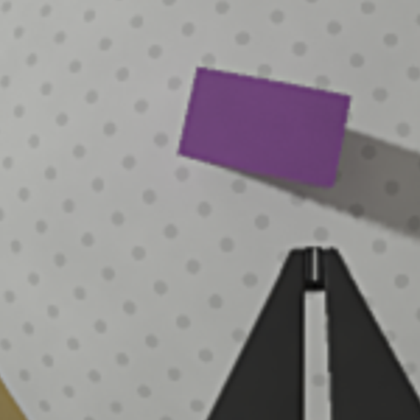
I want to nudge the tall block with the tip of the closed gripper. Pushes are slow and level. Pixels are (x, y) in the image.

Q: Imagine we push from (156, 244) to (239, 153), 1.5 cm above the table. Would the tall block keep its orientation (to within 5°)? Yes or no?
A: No
